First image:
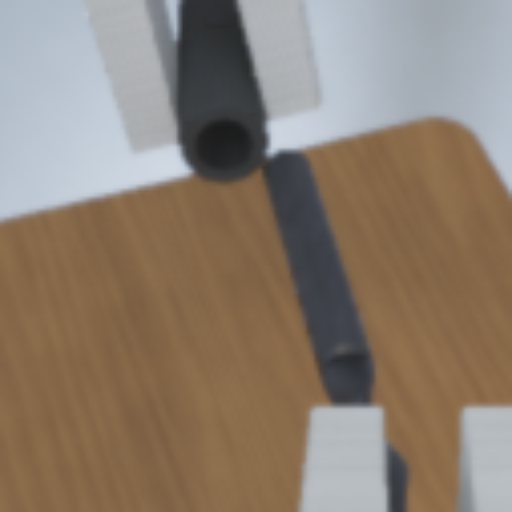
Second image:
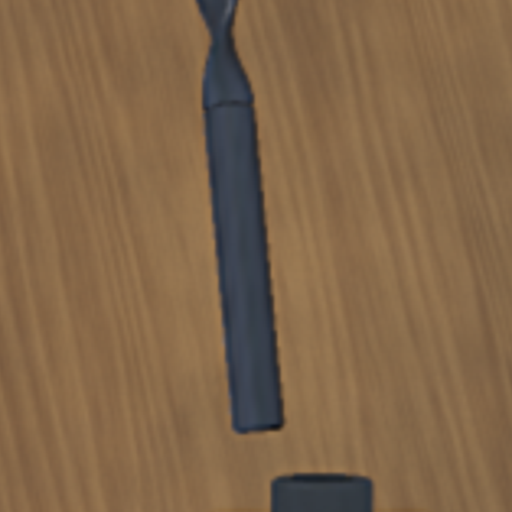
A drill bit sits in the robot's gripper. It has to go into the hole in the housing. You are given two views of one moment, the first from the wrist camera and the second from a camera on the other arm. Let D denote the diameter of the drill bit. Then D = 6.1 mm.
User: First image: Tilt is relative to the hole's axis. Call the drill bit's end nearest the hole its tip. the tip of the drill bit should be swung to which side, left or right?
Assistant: right
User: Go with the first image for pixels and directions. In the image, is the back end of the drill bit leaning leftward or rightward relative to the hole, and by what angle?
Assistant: Rightward, 6°
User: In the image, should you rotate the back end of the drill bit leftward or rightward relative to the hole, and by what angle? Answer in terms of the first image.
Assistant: Leftward, 6°
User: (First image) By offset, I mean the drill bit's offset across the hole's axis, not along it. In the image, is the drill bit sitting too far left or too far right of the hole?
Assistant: Right
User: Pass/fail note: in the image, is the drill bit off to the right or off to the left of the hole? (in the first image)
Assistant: Off to the right
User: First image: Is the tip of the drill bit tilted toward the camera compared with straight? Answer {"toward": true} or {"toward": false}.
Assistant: {"toward": true}
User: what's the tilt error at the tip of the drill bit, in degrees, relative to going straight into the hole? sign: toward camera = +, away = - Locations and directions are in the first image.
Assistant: +5°
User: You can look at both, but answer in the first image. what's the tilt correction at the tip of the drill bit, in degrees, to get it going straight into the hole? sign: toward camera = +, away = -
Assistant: -5°
